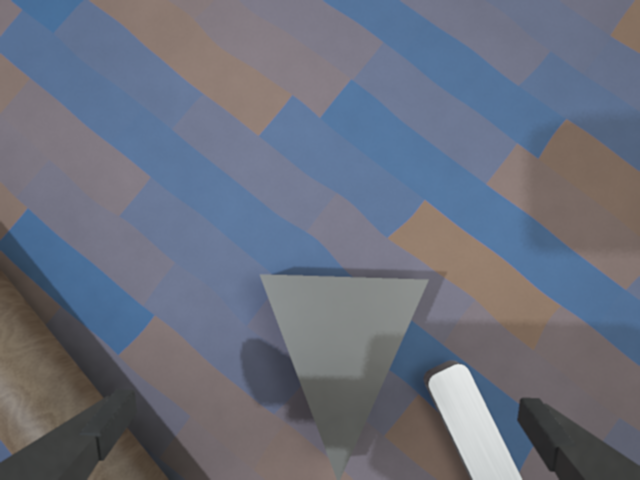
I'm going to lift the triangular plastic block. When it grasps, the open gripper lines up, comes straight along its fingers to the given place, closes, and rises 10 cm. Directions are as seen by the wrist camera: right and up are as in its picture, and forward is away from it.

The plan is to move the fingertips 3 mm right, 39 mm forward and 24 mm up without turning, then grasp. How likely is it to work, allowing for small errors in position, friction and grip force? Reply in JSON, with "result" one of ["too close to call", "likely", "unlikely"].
{"result": "too close to call"}

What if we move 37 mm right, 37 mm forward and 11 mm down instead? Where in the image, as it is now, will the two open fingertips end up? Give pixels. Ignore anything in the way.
(280, 393) and (572, 399)

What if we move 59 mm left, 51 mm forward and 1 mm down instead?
(41, 356) and (305, 360)

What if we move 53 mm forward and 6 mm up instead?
(193, 337) and (456, 341)

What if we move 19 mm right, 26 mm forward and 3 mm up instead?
(225, 364) and (538, 369)

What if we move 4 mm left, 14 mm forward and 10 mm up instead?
(144, 352) and (484, 358)

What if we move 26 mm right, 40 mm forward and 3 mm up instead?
(253, 353) and (538, 358)

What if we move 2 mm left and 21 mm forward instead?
(159, 376) and (481, 383)
